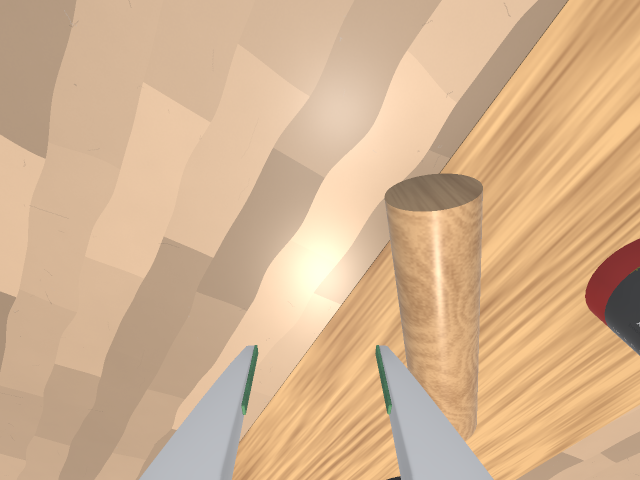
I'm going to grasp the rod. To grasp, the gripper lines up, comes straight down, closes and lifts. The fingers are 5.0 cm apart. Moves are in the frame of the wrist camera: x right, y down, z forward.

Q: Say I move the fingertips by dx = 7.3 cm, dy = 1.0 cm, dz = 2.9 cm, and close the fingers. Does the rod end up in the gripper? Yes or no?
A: No

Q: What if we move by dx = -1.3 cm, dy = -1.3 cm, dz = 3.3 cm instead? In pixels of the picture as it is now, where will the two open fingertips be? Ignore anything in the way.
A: (246, 302) and (340, 302)

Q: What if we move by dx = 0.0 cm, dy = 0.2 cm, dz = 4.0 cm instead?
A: (272, 327) and (362, 327)
